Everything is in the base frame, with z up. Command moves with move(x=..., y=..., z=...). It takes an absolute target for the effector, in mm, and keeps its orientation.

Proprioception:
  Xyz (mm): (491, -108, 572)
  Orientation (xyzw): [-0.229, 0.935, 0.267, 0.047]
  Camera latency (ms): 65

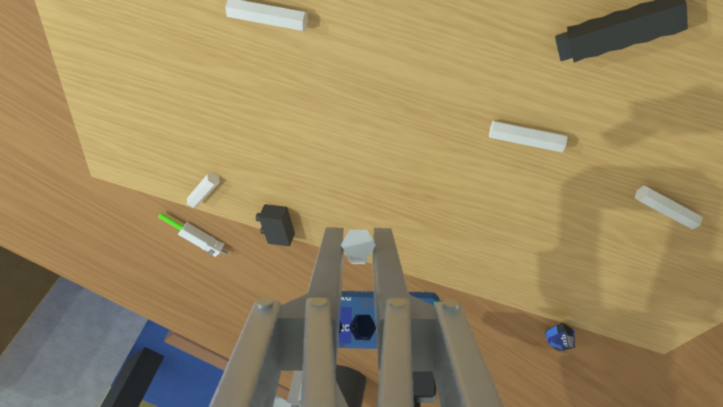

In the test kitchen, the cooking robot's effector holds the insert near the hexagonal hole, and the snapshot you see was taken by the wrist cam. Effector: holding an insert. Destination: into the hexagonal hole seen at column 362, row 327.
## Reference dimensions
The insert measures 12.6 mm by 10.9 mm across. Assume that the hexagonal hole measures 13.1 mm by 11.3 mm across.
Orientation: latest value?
[-0.229, 0.935, 0.267, 0.047]

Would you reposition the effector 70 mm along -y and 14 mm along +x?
move(x=505, y=-178, z=572)
